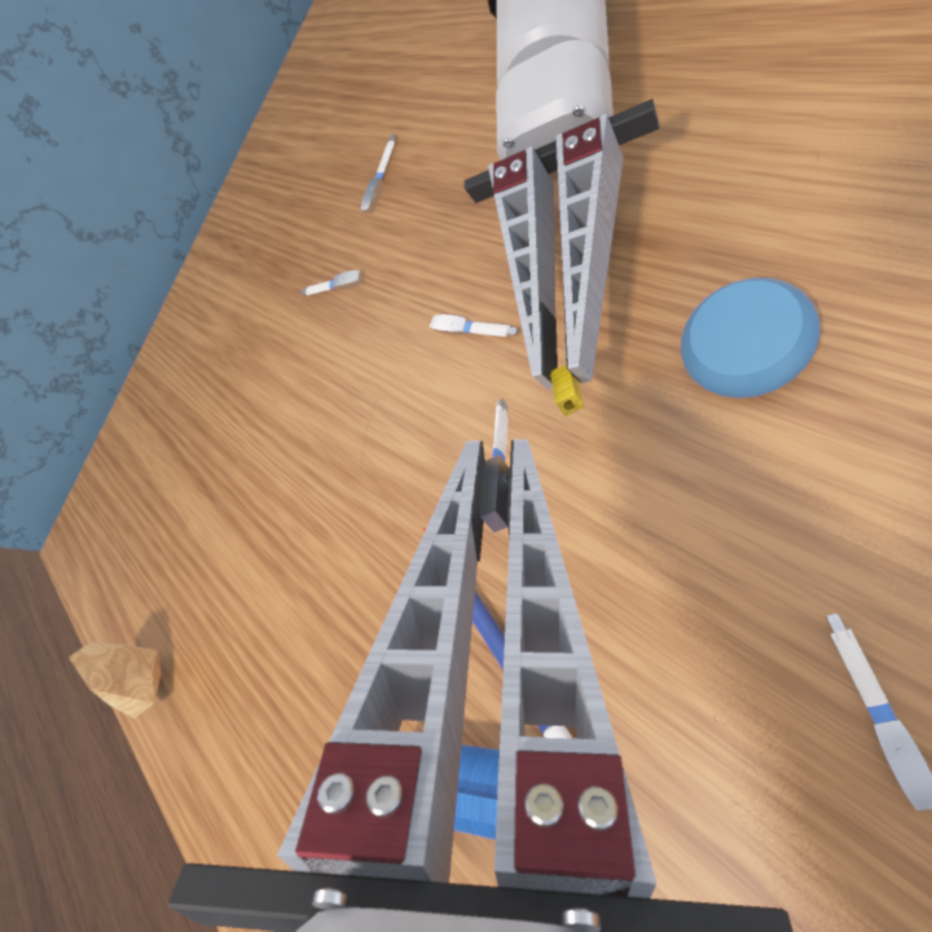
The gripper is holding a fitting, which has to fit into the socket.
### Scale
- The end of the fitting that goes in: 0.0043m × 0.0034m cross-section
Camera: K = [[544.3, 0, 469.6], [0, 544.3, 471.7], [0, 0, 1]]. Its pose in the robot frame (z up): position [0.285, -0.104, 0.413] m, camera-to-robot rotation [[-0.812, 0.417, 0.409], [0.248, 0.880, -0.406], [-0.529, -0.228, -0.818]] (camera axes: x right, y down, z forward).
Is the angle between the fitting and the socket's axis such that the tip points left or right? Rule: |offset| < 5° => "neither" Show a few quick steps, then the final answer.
Tip at (503, 402)
50 mm back along its center line: (496, 496)
If it were straight, that would be at (506, 501)
The difference has a component of 8.8 px left
At about 3.41 px/mm, that's 8.8 / 3.41 = 2.6 mm
Its back end leans asin(2.6 / 50) = 3° that way, so its tip points right
Answer: neither
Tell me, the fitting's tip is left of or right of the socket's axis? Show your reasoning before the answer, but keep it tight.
Tip at (503, 402), socket at (569, 405)
Gap along the axis ≈ 17.8 mm
Pushed straight in, it lands at (502, 376)
Its miss has a component of 63.7 px left
Scale that way ≈ 2.56 px/mm
Offset = 63.7 / 2.56 = 24.9 mm
Answer: left
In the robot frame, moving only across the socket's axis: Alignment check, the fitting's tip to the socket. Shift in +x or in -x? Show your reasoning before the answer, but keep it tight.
Move right ≈ 24.8 mm, along [-0.90, 0.20, -0.38]
Move away from the camera ≈ 17.9 mm, along [0.43, 0.42, -0.80]
x: 24.8 × -0.9 + 17.9 × 0.43 = -14.6 mm
Answer: -x
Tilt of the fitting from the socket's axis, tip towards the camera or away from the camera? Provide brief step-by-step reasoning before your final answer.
If it were straight, the fitting would be seen about 35° from end-on
It's seen about 33° from end-on
Its back end leans 35 - 33 = 2° towards the camera, so its tip points away from the camera
Answer: away
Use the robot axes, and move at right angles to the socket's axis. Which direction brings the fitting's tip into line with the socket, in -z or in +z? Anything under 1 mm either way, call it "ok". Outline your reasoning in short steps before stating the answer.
Move right ≈ 24.8 mm, along [-0.90, 0.20, -0.38]
Move away from the camera ≈ 17.9 mm, along [0.43, 0.42, -0.80]
z: 24.8 × -0.38 + 17.9 × -0.8 = -23.7 mm
Answer: -z
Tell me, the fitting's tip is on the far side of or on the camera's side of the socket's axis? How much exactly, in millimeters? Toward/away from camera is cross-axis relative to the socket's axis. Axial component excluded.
17.9 mm to the camera's side
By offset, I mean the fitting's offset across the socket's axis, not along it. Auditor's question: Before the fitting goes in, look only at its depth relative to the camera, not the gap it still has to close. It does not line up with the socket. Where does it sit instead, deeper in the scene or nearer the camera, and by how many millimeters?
Nearer the camera, 17.9 mm
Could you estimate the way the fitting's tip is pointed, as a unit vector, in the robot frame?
[-0.03, -0.85, -0.52]
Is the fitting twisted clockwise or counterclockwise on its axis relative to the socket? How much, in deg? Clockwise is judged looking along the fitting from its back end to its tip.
Hard to tell from this view: probably between 27° clockwise and 8° counterclockwise. I'd look again from closer, or from another side.
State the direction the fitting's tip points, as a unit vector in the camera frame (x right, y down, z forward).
[0.09, -0.65, 0.76]
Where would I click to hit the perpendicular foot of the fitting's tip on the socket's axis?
(574, 433)
